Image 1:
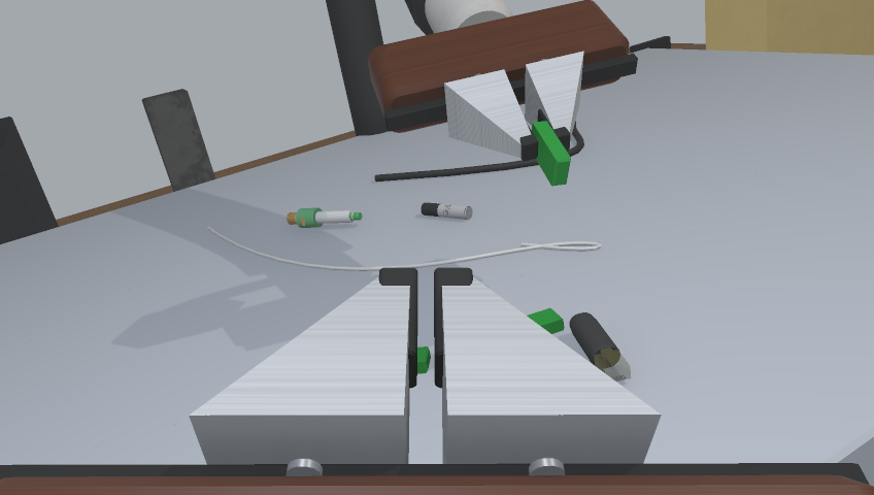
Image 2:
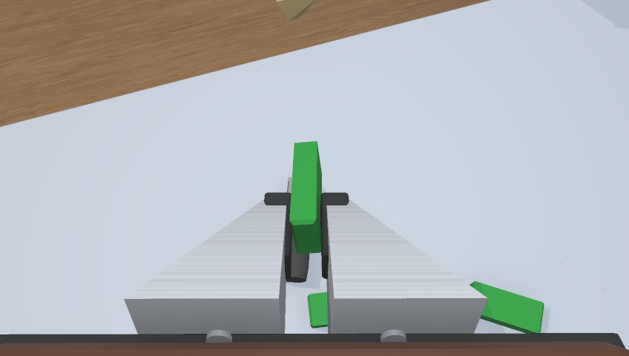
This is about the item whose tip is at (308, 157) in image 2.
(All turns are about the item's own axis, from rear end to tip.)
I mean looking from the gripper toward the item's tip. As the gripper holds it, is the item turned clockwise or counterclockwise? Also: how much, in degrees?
7° counterclockwise
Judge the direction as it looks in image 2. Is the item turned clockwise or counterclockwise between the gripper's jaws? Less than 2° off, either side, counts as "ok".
counterclockwise
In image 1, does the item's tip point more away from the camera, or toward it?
toward
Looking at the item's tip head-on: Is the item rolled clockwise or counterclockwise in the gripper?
clockwise
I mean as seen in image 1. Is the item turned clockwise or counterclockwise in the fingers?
clockwise
